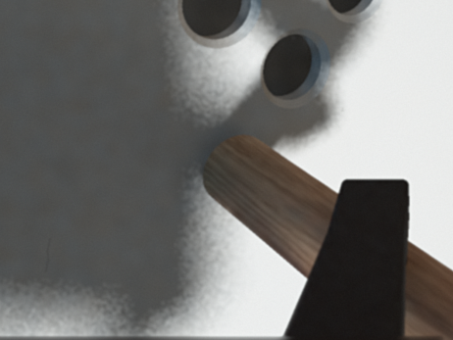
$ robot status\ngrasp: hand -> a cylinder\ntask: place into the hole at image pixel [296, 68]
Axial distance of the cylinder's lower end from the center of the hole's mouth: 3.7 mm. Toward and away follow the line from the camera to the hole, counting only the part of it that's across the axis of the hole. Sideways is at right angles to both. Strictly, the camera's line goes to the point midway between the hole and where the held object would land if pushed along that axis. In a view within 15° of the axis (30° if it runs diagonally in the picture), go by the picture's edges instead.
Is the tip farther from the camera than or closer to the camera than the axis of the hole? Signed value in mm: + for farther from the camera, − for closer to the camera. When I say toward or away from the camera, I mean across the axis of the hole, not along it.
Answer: -4
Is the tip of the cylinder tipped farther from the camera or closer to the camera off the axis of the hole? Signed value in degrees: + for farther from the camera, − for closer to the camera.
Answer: -2
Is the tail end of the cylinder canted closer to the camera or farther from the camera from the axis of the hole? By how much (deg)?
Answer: Farther, 2°
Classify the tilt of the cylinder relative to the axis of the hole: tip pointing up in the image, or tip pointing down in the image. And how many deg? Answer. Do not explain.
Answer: Up, 3°
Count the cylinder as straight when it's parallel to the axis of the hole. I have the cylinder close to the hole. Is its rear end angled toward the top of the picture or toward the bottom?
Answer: Bottom
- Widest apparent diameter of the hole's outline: 68 px
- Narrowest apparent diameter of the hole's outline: 56 px
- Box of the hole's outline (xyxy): [266, 35, 324, 101]
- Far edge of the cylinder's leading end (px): x=261, y=179
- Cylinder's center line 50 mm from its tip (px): x=374, y=273
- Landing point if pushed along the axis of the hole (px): x=228, y=163
